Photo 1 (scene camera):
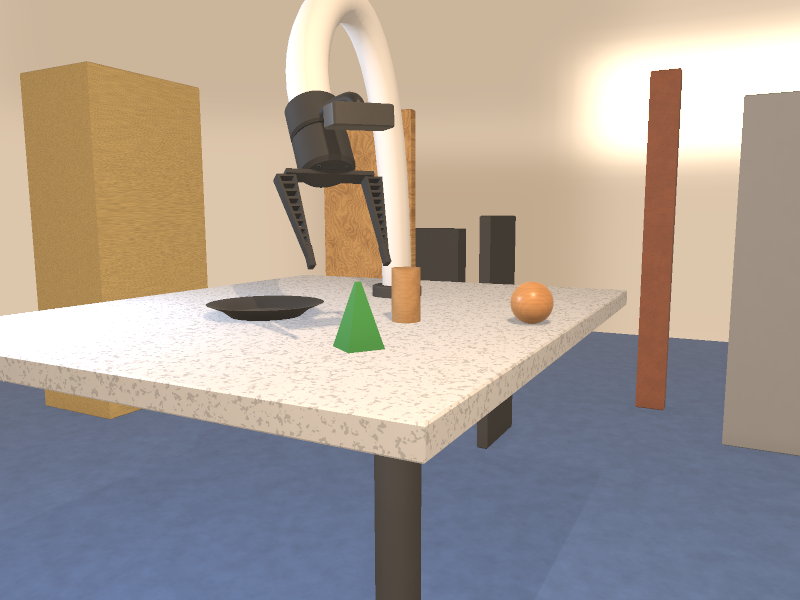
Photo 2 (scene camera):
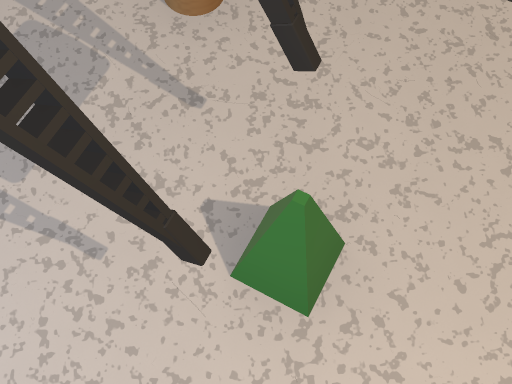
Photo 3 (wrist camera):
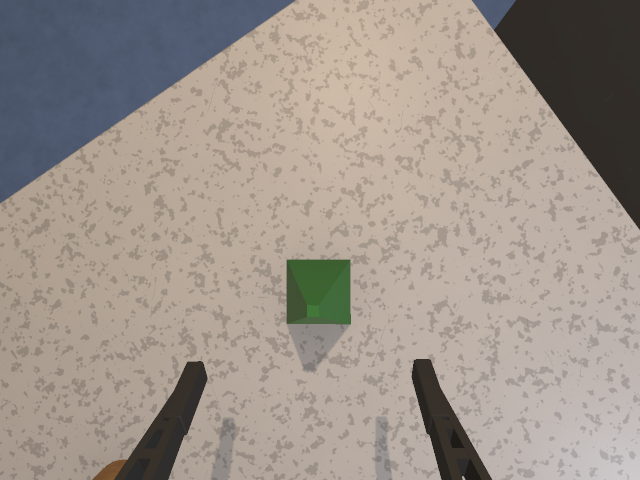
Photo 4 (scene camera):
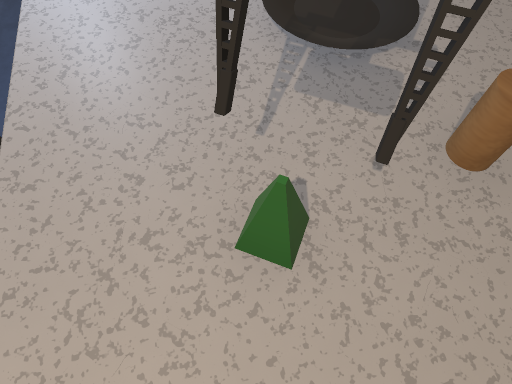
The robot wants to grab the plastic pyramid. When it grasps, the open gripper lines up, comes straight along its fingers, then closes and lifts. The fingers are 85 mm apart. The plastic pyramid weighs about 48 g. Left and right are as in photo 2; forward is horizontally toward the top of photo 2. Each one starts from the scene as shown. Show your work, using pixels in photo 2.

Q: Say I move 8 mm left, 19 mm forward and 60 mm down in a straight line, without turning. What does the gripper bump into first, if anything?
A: Path of the gripper's tip: [256, 152] to [238, 181]
Height above the table: 89 mm to 29 mm
Nothing is in the way.
Answer: Nothing

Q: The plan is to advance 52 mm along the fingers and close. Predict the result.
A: Open fingertips: [264, 313] and [345, 153]
Their height above the table: 44 mm
Way in: clear.
The fingers overlap it by 26 mm from their tips.
Width at the pads: 21 mm
Once gripped, the pads press on it about 15° from head-on.
Weight: about 48 g
Center of mass: [291, 244]
The pads can hold that.
Answer: It's held firmly, and lifts cleanly.

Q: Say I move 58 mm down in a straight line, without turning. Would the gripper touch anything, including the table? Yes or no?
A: Path of the gripper's tip: [256, 152] to [254, 214]
Height above the table: 89 mm to 32 mm
Nothing is in the way.
Answer: No
